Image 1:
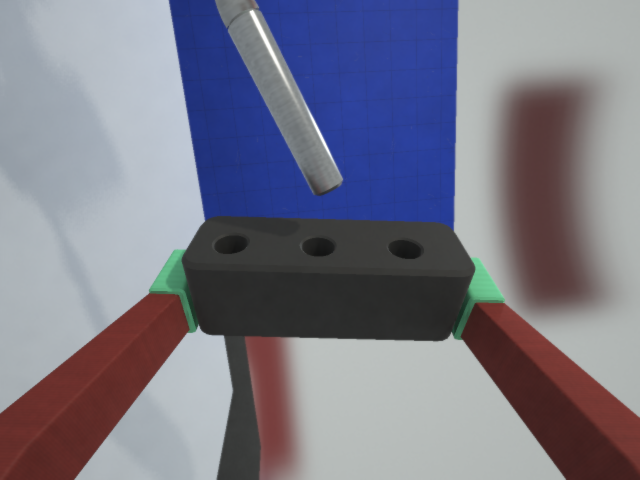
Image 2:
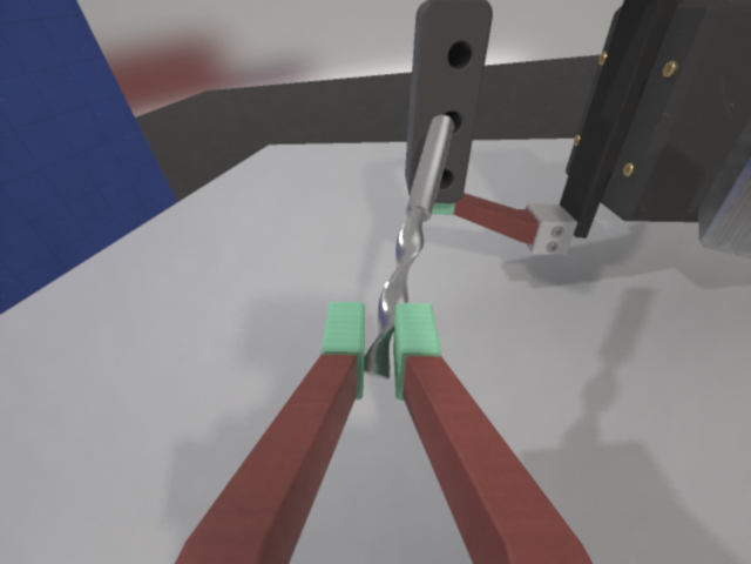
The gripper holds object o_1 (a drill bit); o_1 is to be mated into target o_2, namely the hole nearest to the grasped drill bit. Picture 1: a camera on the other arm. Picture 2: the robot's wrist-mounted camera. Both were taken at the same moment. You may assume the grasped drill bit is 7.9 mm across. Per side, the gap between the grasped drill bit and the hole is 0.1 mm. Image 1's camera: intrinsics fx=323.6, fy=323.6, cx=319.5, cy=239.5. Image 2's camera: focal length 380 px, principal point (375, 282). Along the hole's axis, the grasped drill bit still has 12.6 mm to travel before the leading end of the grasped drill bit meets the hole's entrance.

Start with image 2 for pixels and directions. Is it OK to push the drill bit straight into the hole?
No. Tilt the drill bit's back end 15.5° right and 28.5° up in the image, pivoting on its leading end. Move the drill bit 5 mm right and 2 mm down in the image. Then push it straight in.
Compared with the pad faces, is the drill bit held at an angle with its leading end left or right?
right
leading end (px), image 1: (329, 189)
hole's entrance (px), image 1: (318, 245)
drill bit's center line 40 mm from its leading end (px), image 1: (242, 17)
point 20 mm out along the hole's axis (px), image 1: (320, 168)
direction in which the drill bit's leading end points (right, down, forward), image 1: [0.46, 0.85, 0.27]
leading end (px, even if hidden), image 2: (442, 123)
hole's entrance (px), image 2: (451, 123)
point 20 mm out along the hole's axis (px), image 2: (461, 136)
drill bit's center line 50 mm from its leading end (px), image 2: (409, 244)
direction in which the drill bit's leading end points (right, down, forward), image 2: [0.26, -0.87, 0.42]
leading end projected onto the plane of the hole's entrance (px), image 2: (437, 115)
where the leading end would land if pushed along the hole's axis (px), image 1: (327, 233)
